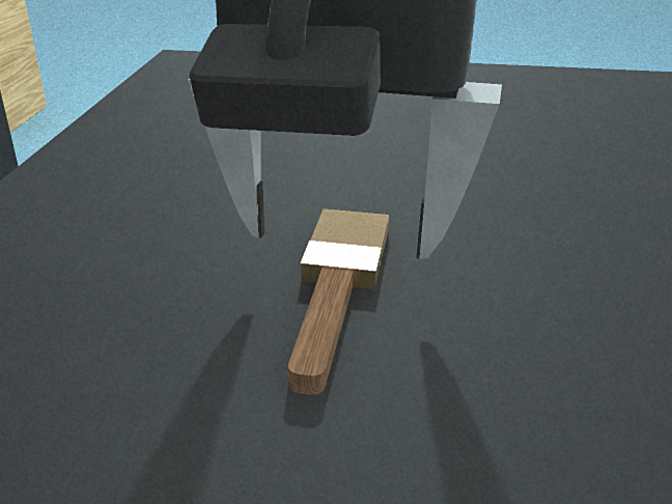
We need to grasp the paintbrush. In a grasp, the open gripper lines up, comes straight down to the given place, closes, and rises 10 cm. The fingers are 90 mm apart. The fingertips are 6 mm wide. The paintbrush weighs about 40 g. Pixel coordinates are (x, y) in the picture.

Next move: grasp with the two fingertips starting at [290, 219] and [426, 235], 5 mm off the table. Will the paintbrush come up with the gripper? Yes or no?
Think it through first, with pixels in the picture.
Way in: clear.
The fingers overlap it by 7 mm from their tips.
Width at the pads: 43 mm
Once gripped, the pads press on it head-on.
Weight: about 40 g
Center of mass: [338, 274], 60 mm horizontally from the middle of where it's gripped
The pads can hold that.
Answer: Yes
